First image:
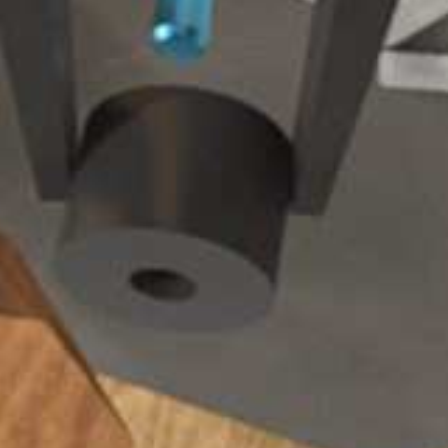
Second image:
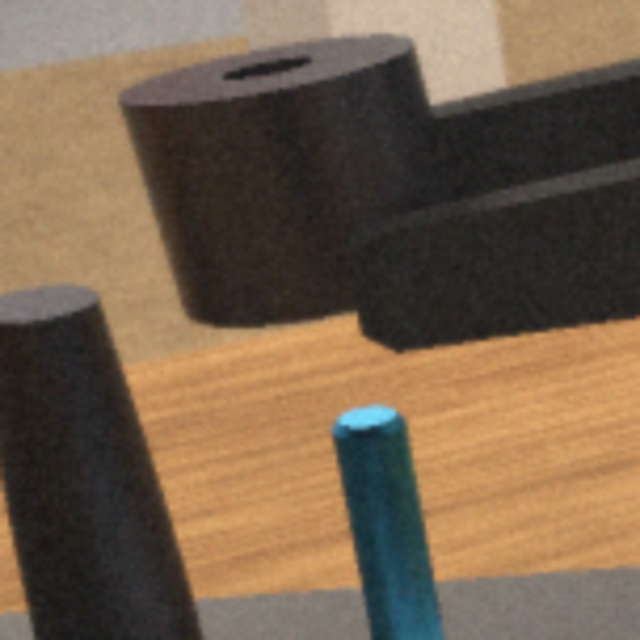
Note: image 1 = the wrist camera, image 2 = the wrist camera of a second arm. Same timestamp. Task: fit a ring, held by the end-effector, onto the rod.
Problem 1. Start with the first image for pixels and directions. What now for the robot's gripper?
Swing the ring's tail end 4° to the right and 4° nearer to the camera, pivoting on its leading end. Move the ring 2.7 mm to the left and 2.4 mm nearer to the camera. Then push it straight on.
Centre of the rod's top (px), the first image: (178, 47)
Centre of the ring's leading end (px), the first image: (189, 146)
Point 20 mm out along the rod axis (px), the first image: (167, 158)
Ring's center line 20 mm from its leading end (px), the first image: (165, 272)
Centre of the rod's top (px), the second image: (367, 416)
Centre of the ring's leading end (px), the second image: (328, 283)
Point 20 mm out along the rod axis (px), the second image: (333, 233)
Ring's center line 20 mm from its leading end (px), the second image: (273, 86)
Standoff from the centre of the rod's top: 15.8 mm
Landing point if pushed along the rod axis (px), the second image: (355, 429)
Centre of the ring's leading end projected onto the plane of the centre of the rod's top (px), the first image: (196, 60)
